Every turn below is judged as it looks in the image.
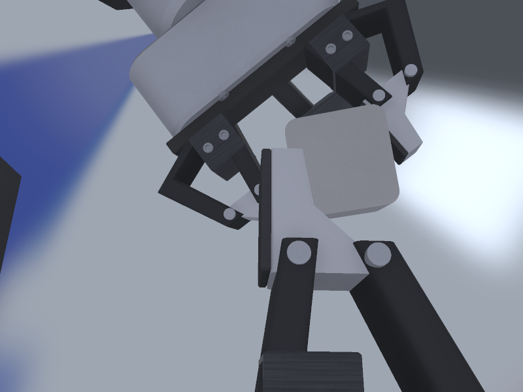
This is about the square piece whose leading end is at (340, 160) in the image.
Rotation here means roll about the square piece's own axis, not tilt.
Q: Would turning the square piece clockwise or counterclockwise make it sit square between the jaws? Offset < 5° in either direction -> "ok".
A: counterclockwise
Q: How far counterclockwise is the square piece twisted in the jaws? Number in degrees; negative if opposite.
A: -29
